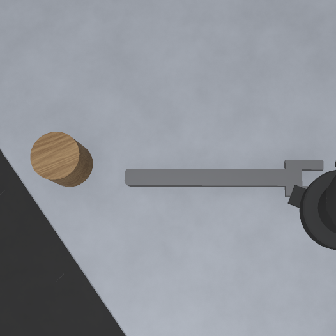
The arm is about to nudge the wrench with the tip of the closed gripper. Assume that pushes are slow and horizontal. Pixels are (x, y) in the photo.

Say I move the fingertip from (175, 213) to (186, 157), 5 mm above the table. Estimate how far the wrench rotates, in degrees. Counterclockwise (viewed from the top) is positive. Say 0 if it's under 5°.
-21
